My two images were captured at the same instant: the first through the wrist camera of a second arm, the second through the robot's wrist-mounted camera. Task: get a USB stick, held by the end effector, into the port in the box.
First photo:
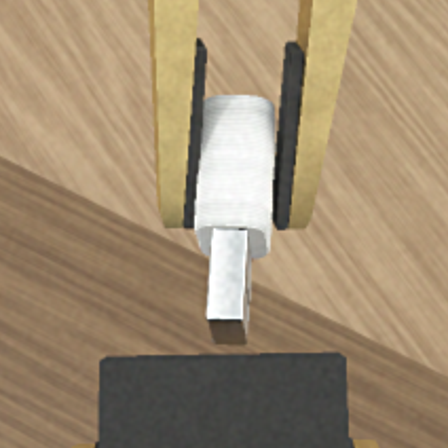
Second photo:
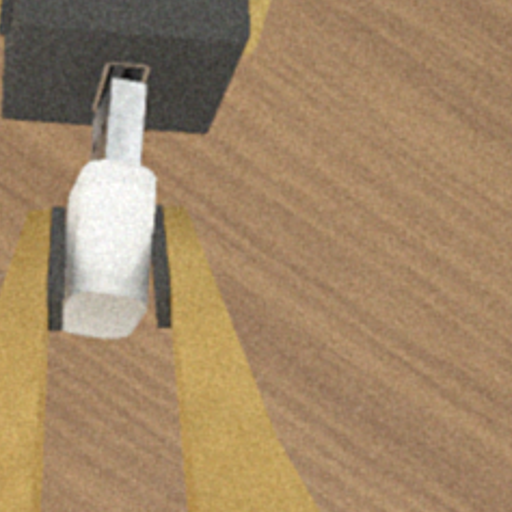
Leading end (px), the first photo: x=227, y=333
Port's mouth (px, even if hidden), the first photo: x=220, y=378
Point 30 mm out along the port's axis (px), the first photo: x=217, y=157
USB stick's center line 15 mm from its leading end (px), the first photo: x=233, y=220
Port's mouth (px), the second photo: x=120, y=89
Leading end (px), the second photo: x=119, y=101
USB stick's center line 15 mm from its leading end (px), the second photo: x=110, y=207
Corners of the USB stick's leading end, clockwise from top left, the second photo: x=112, y=76, x=147, y=82, x=126, y=125, x=92, y=119
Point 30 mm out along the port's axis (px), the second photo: x=120, y=300
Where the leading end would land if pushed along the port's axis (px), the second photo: x=119, y=70
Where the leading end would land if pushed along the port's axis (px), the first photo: x=228, y=370
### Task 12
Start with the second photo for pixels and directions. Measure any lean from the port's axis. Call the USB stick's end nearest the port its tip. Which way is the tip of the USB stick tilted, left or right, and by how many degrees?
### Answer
Right, 4 degrees
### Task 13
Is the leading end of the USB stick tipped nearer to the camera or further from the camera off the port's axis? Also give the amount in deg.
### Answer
1° nearer
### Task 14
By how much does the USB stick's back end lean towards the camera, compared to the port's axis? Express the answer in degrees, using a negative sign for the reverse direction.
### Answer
-1
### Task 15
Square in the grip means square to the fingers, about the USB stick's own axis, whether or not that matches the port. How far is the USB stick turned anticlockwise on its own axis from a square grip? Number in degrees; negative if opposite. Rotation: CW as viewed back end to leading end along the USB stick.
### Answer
-13
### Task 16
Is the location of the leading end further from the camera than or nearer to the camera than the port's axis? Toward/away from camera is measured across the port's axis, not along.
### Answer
Nearer
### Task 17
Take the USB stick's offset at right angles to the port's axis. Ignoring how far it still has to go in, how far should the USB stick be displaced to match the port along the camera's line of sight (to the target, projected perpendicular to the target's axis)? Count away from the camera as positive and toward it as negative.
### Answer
+5 mm
